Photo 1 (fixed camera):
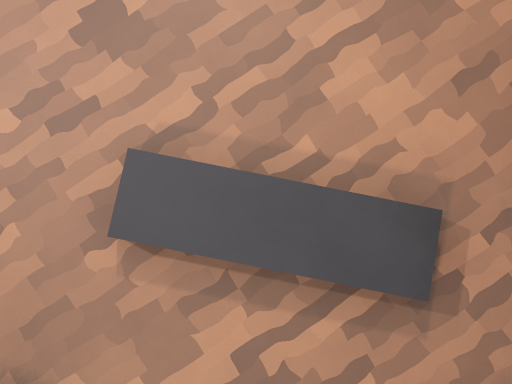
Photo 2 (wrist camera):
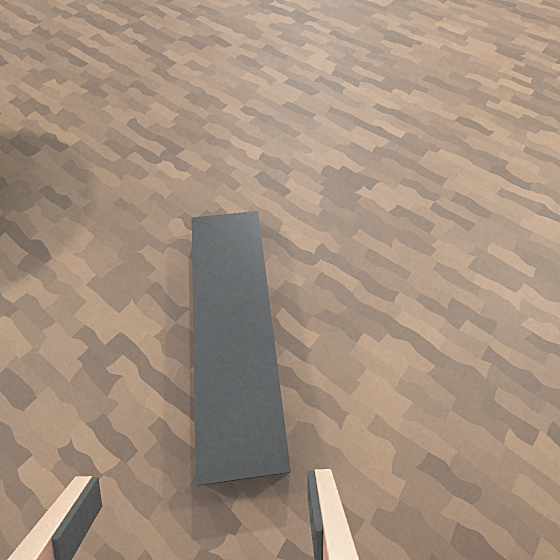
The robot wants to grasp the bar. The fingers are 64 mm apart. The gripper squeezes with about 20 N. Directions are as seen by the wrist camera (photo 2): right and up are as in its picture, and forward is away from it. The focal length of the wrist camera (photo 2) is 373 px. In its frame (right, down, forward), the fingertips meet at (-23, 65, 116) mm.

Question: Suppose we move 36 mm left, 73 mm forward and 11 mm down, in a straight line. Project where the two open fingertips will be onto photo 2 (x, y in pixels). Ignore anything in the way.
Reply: (98, 431) and (225, 427)

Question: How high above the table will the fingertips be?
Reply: -6 mm

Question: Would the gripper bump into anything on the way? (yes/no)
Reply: yes
